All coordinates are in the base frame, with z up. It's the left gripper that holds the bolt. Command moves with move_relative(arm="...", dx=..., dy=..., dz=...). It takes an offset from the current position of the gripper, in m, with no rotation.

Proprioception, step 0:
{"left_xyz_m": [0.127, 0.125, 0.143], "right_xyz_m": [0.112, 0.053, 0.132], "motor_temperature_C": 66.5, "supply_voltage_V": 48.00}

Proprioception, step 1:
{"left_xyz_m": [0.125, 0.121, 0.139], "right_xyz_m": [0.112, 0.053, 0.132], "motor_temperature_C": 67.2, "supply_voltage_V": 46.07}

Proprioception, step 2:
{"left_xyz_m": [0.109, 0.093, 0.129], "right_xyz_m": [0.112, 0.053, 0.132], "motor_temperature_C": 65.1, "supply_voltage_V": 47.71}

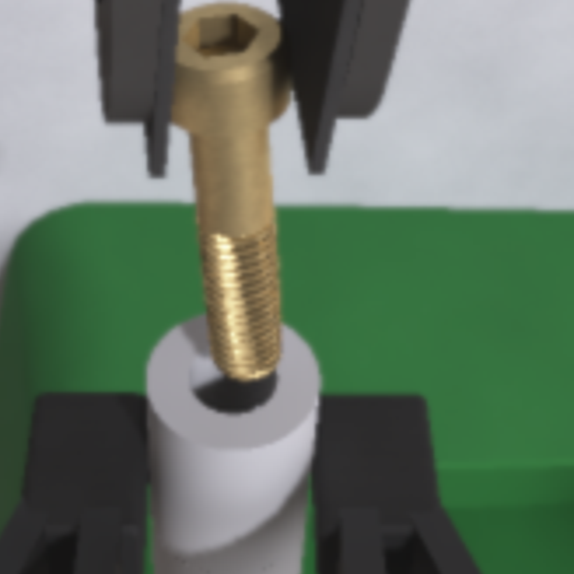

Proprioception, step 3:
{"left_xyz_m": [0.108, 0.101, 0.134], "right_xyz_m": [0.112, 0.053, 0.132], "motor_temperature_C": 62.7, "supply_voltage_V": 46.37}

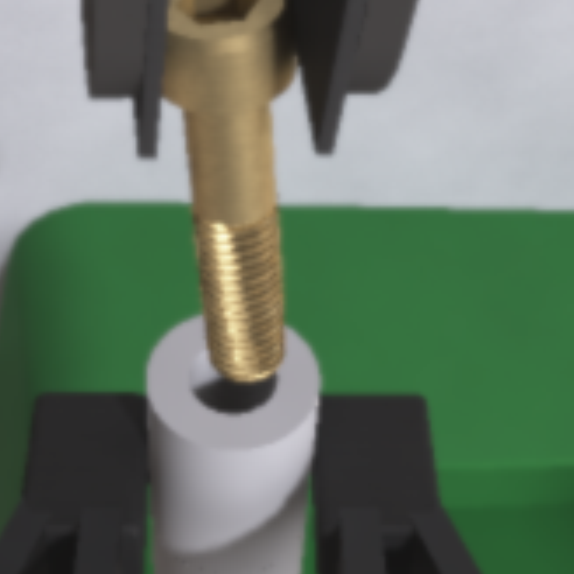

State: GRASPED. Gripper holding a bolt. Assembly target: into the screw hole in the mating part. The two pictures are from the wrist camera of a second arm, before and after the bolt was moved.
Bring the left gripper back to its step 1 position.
move_relative(arm="left", dx=0.017, dy=0.020, dz=0.005)
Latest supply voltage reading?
46.37 V
